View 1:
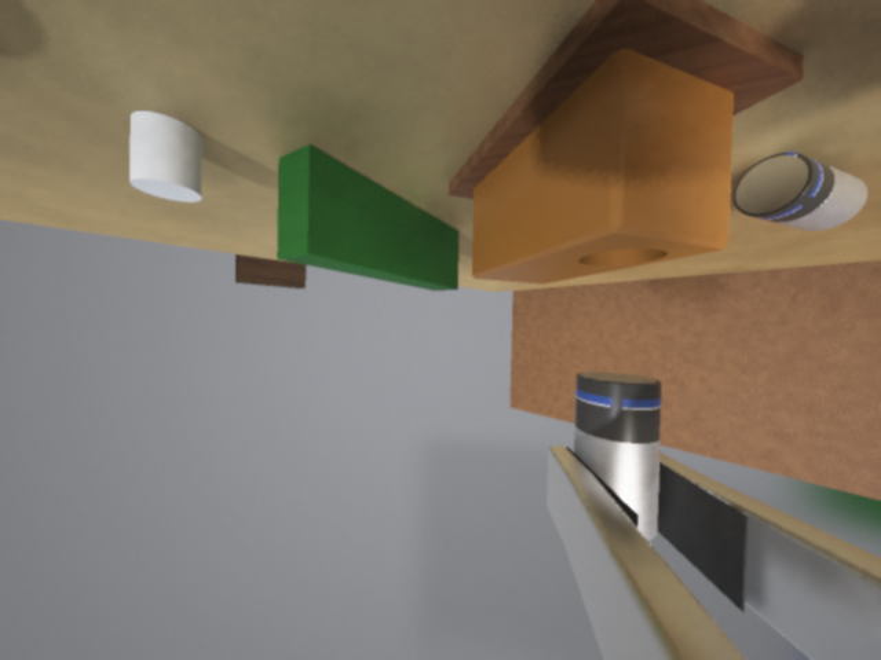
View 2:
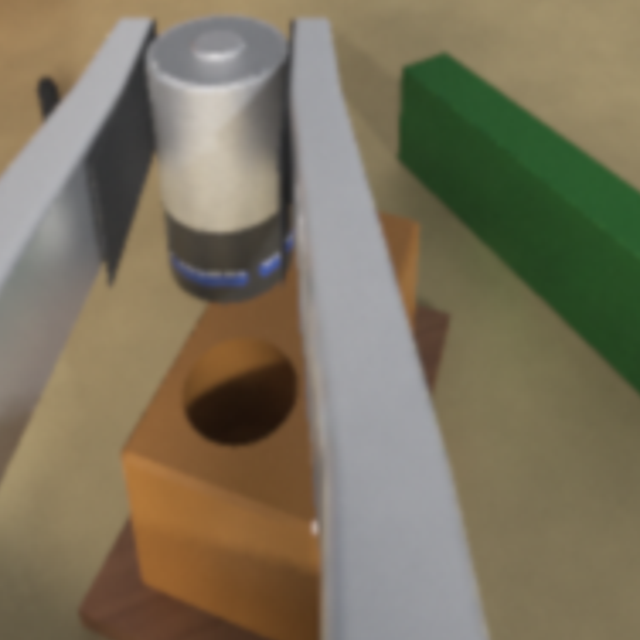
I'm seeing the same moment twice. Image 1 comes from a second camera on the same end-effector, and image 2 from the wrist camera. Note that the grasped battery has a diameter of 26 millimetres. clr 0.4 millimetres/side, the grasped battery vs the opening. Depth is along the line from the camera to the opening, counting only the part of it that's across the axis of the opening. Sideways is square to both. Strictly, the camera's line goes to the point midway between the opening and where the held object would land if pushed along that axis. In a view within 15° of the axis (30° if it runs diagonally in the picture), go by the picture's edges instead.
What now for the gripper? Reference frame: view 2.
It's lined up and straight, so push it straight in.
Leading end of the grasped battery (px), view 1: [616, 377]
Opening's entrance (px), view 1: [620, 258]
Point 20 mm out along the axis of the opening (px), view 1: [618, 315]
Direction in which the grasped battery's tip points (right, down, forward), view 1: [0.02, -1.00, -0.01]
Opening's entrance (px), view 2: [240, 388]
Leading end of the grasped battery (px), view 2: [232, 253]
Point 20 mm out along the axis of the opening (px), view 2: [236, 327]
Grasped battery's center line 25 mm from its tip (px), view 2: [225, 157]
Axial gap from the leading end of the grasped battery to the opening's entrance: 41.7 mm
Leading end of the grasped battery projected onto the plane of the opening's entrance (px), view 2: [241, 389]
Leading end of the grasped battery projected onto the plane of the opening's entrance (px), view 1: [619, 258]
